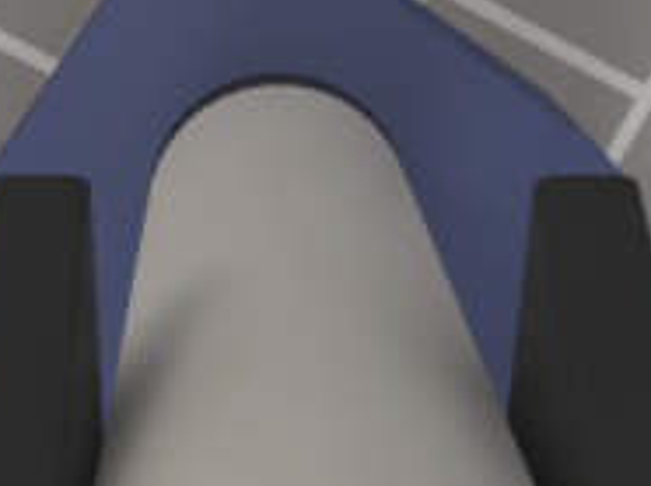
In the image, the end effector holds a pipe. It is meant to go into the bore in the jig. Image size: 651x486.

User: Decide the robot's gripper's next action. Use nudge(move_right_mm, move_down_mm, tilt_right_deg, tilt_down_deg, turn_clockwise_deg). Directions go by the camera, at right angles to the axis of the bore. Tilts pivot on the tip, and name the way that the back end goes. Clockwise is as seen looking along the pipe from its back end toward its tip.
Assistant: nudge(0.0, 0.0, 0, 0, 0)
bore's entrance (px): (277, 199)
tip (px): (278, 214)
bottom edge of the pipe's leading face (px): (278, 340)
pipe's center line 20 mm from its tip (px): (287, 302)
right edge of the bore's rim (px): (405, 199)
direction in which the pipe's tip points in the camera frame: [0.00, -0.25, 0.97]
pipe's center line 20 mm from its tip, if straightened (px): (288, 303)
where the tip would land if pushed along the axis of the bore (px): (276, 199)
